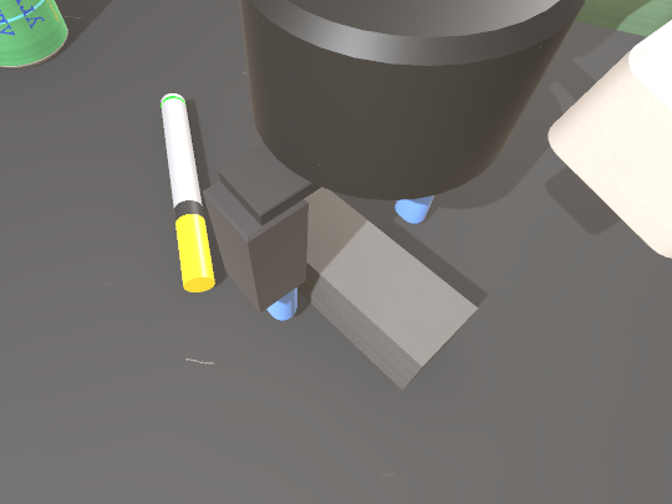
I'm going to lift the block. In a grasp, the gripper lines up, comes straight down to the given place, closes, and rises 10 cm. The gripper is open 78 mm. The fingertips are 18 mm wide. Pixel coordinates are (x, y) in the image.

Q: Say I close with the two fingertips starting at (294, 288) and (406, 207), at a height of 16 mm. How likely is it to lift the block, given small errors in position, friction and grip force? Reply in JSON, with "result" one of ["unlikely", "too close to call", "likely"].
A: {"result": "likely"}
